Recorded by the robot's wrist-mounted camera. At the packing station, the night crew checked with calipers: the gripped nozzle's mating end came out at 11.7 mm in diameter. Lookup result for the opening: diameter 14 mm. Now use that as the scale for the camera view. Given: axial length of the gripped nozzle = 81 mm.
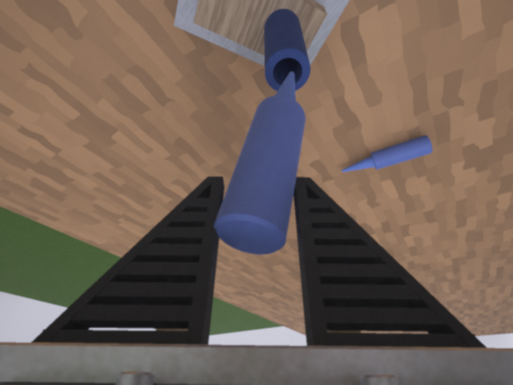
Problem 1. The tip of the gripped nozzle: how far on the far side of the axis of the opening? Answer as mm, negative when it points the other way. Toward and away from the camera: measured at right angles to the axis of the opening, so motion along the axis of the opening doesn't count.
-5.3
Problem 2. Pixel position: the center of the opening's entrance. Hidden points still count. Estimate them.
[287, 72]
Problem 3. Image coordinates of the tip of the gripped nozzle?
[291, 74]
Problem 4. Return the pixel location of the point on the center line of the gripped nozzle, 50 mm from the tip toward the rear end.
[271, 152]
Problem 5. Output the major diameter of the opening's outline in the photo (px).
30 px
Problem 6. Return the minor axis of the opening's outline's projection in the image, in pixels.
28 px
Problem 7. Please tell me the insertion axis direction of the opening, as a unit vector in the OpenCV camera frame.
[0.01, -0.78, 0.62]
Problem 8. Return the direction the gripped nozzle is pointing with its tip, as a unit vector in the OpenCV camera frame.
[0.21, -0.77, 0.61]
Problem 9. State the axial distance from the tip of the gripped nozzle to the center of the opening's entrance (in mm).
12.1 mm
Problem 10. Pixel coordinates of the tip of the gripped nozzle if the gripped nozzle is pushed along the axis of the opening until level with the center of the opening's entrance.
[289, 60]
